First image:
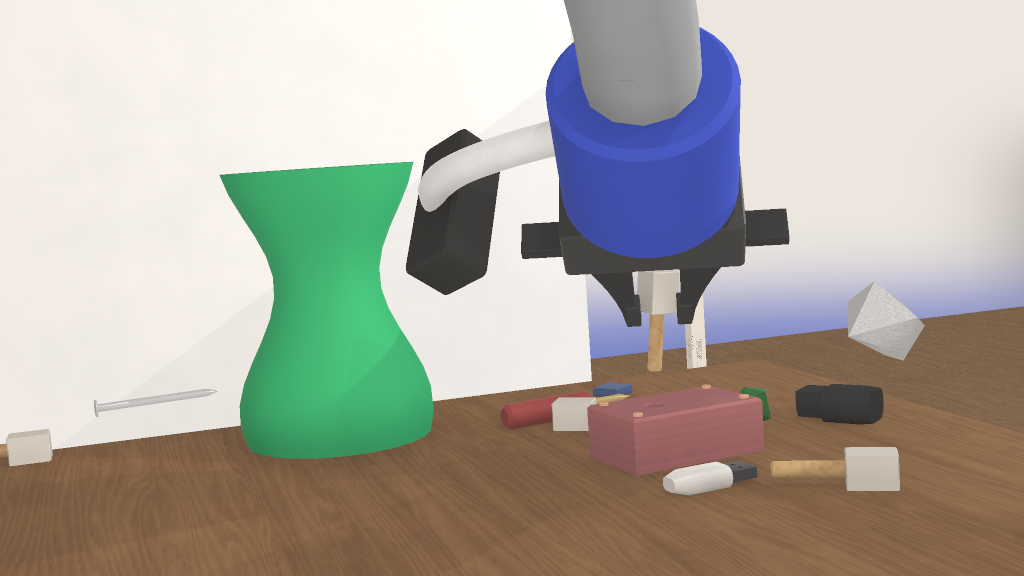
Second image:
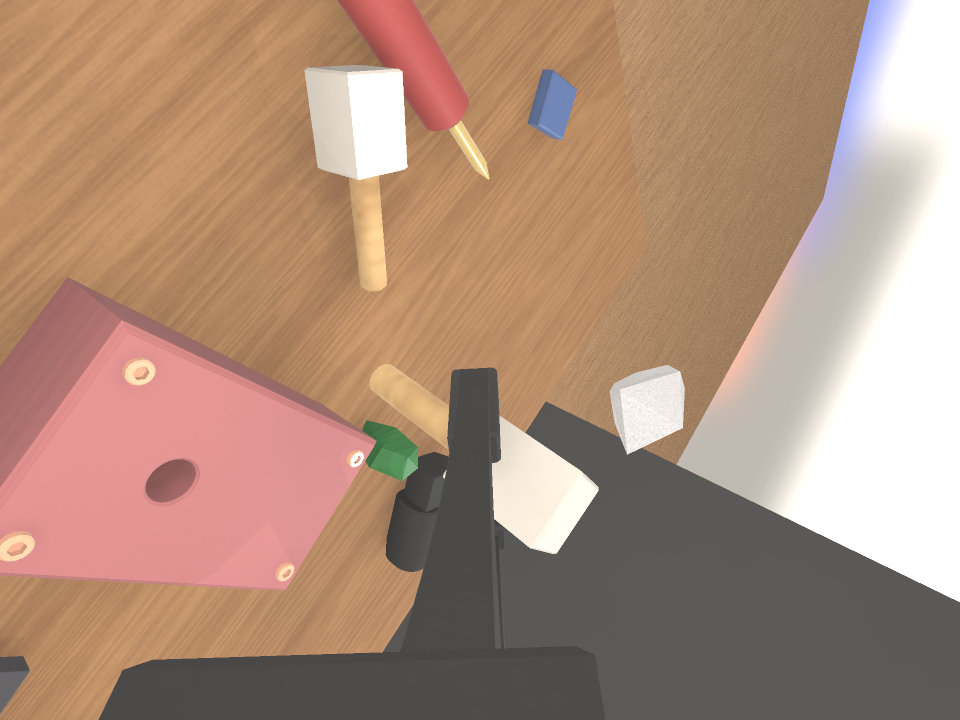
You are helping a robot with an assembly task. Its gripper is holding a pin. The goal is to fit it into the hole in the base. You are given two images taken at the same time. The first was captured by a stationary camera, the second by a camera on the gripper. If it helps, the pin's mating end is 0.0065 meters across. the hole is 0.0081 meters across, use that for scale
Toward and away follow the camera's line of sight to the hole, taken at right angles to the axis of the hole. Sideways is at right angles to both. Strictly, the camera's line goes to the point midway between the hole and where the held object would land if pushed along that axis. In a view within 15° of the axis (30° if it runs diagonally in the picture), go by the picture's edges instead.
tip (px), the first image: (654, 371)
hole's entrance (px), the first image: (653, 405)
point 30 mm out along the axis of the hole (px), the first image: (650, 336)
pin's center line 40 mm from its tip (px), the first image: (657, 286)
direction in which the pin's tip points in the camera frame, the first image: [-0.02, 0.98, 0.17]
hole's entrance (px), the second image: (172, 482)
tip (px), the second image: (379, 376)
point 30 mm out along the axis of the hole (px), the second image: (270, 586)
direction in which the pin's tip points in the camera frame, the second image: [-0.73, -0.46, 0.51]
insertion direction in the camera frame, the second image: [-0.76, -0.36, 0.54]
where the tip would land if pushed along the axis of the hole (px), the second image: (356, 362)
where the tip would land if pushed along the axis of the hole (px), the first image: (655, 387)

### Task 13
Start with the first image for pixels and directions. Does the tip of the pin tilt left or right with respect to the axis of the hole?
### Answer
left

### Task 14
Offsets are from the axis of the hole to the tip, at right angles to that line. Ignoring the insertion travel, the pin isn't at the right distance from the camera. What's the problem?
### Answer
It's too far from the camera.

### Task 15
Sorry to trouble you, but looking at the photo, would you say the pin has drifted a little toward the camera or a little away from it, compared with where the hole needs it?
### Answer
away

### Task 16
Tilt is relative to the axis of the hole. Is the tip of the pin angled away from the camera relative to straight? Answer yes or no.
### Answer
yes

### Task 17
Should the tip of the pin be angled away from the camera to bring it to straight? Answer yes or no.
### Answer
no
